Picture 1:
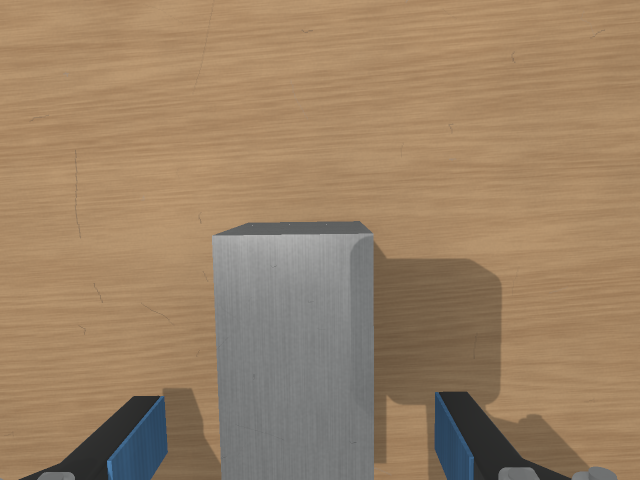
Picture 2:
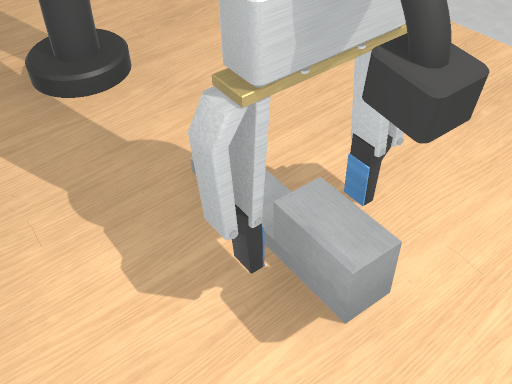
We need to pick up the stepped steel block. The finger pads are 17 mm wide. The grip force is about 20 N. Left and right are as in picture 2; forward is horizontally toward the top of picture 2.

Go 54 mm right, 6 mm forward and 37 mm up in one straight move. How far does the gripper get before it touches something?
About 28 mm
